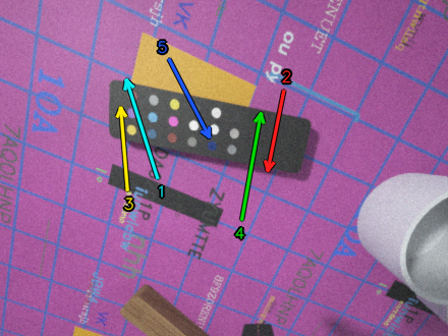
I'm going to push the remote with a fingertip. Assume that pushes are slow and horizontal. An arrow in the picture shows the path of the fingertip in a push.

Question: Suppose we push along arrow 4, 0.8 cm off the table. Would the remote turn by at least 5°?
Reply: Yes
